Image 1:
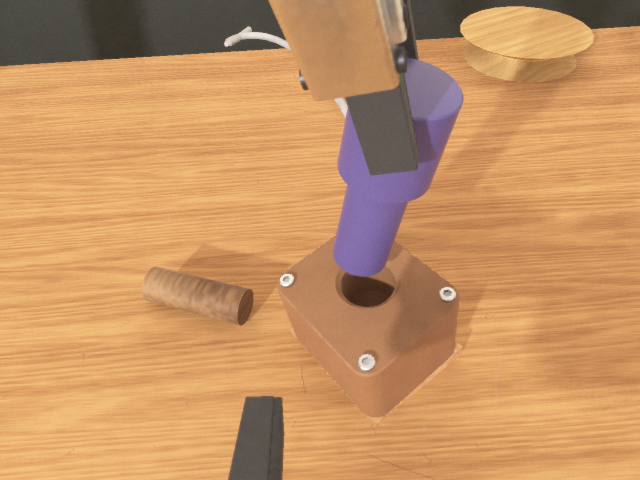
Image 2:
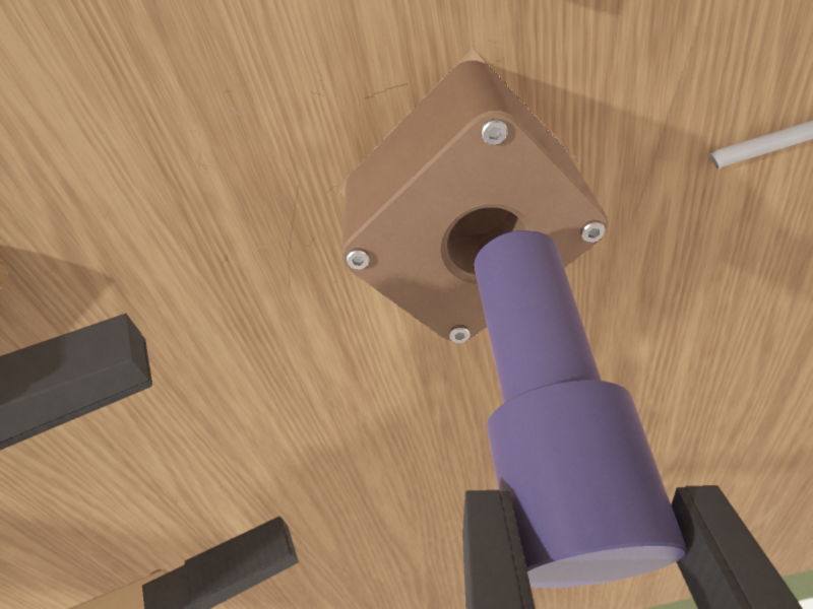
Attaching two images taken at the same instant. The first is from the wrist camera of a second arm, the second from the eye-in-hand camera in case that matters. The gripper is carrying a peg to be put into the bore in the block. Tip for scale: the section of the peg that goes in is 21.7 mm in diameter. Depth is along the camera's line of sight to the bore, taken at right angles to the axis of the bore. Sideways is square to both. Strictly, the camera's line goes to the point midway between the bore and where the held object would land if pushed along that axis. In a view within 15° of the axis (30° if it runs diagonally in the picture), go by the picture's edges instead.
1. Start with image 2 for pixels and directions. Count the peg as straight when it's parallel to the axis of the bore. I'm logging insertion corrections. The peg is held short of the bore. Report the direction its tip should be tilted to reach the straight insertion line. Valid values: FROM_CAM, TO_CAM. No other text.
FROM_CAM
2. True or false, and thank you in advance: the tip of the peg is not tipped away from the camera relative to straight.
True
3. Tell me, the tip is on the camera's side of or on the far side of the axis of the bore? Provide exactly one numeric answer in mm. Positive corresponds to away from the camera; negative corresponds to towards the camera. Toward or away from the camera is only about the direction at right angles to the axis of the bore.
-1.0
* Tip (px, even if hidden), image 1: (359, 257)
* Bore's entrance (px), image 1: (367, 280)
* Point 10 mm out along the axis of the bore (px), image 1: (365, 265)
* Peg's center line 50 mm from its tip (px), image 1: (387, 160)
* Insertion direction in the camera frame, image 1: [0.16, 0.63, 0.76]
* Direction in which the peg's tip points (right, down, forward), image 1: [-0.12, 0.65, 0.75]
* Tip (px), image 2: (514, 253)
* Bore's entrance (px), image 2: (488, 246)
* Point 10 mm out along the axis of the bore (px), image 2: (494, 267)
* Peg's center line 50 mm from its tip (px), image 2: (562, 431)
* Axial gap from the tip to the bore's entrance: 8.4 mm
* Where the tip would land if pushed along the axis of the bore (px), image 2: (508, 236)
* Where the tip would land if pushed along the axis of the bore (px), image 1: (361, 269)
